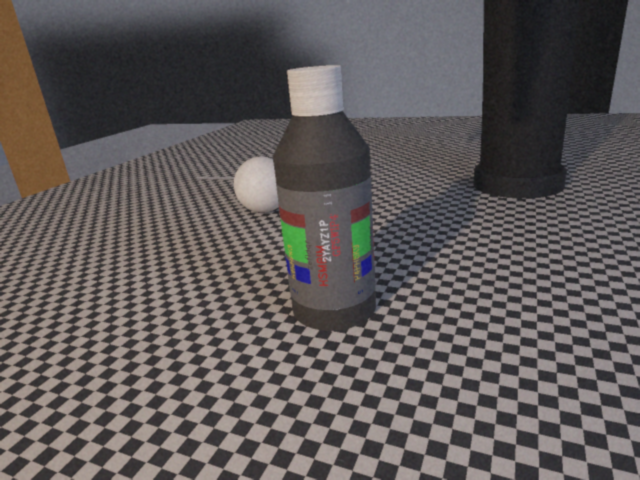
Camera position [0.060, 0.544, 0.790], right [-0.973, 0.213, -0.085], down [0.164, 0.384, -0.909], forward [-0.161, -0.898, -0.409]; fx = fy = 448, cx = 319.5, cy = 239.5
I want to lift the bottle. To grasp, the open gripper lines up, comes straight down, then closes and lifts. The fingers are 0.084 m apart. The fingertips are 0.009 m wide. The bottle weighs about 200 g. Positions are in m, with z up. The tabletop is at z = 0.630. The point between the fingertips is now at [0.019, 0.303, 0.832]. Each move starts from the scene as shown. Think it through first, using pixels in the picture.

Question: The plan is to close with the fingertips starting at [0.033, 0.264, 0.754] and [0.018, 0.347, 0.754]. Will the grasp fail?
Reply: Open fingertips: [269, 110] and [324, 128]
Their height above the table: 0.124 m
Way in: clear.
The fingers overlap it by 0.023 m from their tips.
They meet a corner or a slope.
That's too steep for friction to hold.
Answer: Yes

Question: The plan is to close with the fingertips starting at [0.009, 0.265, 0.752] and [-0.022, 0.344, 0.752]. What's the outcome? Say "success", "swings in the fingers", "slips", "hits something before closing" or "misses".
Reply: Open fingertips: [308, 108] and [405, 121]
Their height above the table: 0.122 m
Way in: clear.
The fingers overlap it by 0.025 m from their tips.
They meet a corner or a slope.
That's too steep for friction to hold.
Answer: slips

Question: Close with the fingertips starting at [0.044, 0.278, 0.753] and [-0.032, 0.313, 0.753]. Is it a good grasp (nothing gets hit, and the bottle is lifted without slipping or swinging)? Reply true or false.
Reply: Open fingertips: [252, 116] and [401, 108]
Their height above the table: 0.123 m
Way in: clear.
The fingers overlap it by 0.024 m from their tips.
Width at the pads: 0.028 m
Once gripped, the pads press on it head-on.
Weight: about 200 g
Center of mass: [326, 219], 0.005 m horizontally from the middle of where it's gripped
The pads can hold that.
Answer: true

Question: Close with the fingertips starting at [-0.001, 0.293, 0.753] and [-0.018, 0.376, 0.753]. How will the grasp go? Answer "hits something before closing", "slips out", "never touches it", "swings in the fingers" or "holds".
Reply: Open fingertips: [334, 110] and [427, 130]
Their height above the table: 0.123 m
Way in: a finger hits the bottle at [334, 66].
Answer: hits something before closing

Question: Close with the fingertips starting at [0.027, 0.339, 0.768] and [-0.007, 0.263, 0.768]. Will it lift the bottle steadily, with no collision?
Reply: Open fingertips: [296, 95] and [331, 77]
Their height above the table: 0.138 m
Way in: clear.
The fingers overlap it by 0.008 m from their tips.
Width at the pads: 0.027 m
Once gripped, the pads press on it head-on.
Weight: about 200 g
Center of mass: [326, 219], 0.001 m horizontally from the middle of where it's gripped
The pads can hold that.
Answer: Yes

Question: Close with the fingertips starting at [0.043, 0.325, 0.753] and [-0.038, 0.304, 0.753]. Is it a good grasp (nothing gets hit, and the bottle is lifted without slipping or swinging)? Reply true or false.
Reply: Open fingertips: [262, 129] and [405, 104]
Their height above the table: 0.123 m
Way in: clear.
The fingers overlap it by 0.023 m from their tips.
They only catch its edge, so the first finger pushes it aside.
Answer: false

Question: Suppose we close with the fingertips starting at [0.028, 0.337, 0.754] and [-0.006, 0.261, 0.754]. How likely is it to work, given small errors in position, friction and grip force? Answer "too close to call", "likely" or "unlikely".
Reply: Open fingertips: [297, 127] and [331, 101]
Their height above the table: 0.124 m
Way in: clear.
The fingers overlap it by 0.022 m from their tips.
Width at the pads: 0.027 m
Once gripped, the pads press on it head-on.
Weight: about 200 g
Center of mass: [326, 219], 0.000 m horizontally from the middle of where it's gripped
The pads can hold that.
Answer: likely
